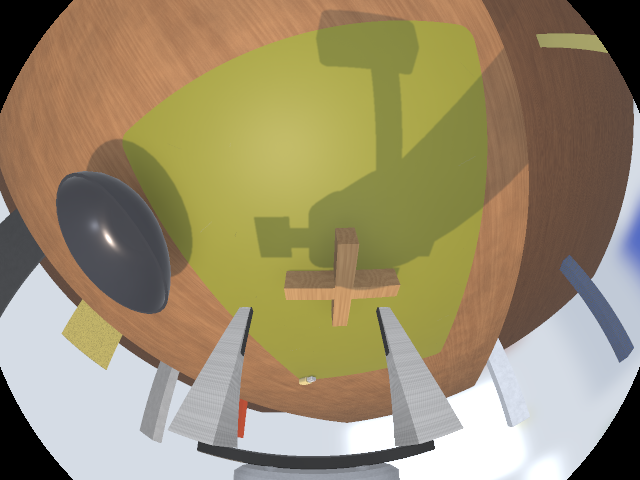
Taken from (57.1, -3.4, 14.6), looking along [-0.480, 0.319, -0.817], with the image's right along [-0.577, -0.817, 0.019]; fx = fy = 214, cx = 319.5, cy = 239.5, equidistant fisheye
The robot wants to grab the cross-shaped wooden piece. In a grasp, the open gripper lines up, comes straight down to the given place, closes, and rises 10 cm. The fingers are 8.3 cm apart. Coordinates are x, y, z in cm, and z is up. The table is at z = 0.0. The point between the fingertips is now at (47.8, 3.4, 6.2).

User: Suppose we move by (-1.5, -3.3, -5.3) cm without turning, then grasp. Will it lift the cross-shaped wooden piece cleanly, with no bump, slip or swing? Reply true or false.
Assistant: true

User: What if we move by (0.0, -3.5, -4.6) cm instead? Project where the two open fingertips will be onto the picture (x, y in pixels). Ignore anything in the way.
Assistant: (296, 244) and (402, 244)

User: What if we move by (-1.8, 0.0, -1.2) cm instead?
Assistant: (273, 308) and (382, 307)
